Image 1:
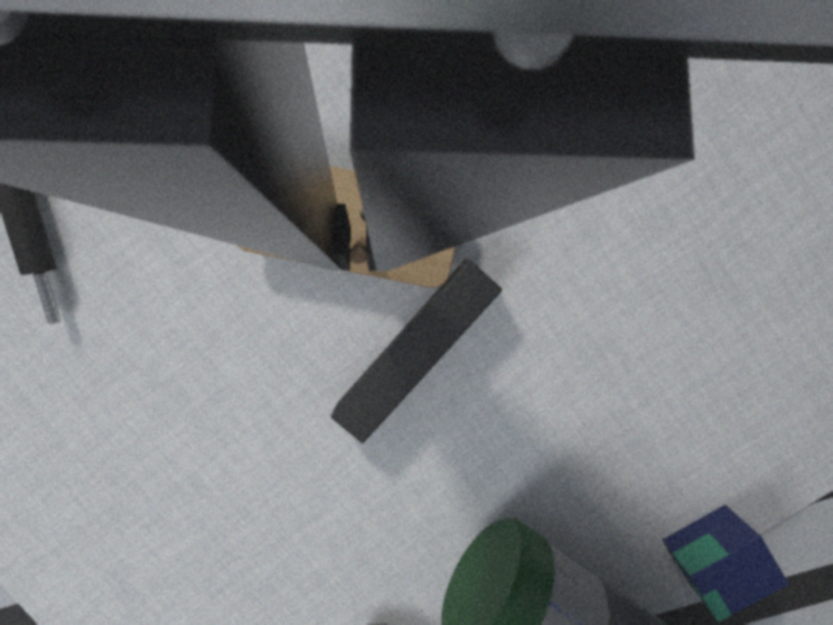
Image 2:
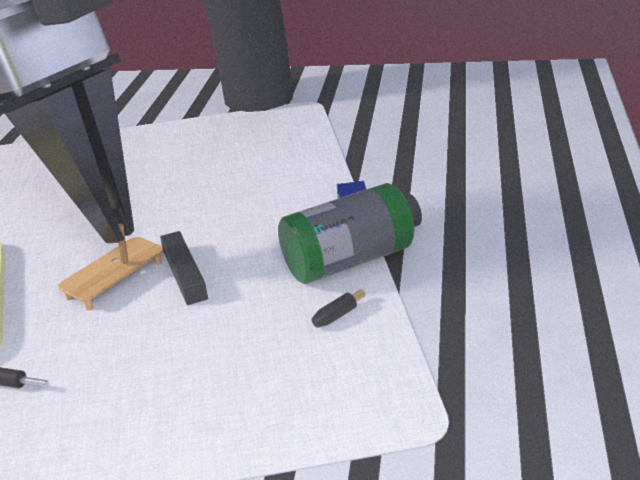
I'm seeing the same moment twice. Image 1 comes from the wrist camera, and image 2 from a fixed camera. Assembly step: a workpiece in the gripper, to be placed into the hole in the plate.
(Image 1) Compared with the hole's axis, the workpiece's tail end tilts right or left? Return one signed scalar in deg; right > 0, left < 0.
3.7
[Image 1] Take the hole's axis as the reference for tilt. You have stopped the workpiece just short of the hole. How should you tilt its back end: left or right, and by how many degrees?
Left, 3.7°
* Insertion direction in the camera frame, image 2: [0.08, 0.83, 0.55]
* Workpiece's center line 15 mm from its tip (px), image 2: (122, 243)
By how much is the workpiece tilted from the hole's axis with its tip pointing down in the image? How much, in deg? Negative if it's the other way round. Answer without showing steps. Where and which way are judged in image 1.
-4.1
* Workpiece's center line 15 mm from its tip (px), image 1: (360, 249)
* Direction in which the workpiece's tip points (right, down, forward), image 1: [-0.06, -0.23, 0.97]
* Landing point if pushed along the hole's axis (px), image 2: (125, 264)
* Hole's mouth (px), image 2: (115, 259)
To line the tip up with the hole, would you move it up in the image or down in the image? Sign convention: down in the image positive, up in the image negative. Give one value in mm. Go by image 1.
-9.7
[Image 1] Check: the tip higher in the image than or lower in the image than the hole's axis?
Lower
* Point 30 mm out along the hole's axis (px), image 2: (105, 222)
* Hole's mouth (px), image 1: (368, 214)
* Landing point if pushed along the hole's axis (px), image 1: (363, 244)
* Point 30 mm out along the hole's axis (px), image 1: (356, 209)
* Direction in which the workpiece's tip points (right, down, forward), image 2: [-0.01, 0.85, 0.53]
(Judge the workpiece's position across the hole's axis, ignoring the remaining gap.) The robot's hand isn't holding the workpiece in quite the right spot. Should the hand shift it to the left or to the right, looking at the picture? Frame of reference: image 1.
It should shift it to the right.
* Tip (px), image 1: (363, 244)
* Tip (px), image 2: (124, 262)
